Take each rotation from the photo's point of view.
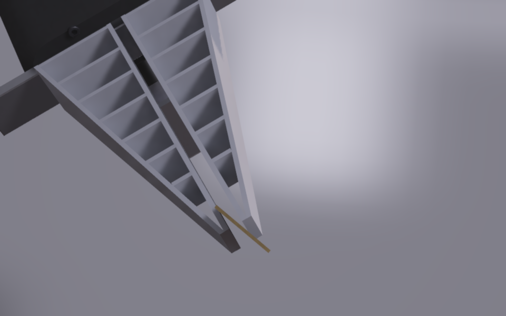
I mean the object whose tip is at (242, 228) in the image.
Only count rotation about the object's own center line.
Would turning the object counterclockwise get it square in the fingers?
no

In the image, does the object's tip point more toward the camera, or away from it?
toward
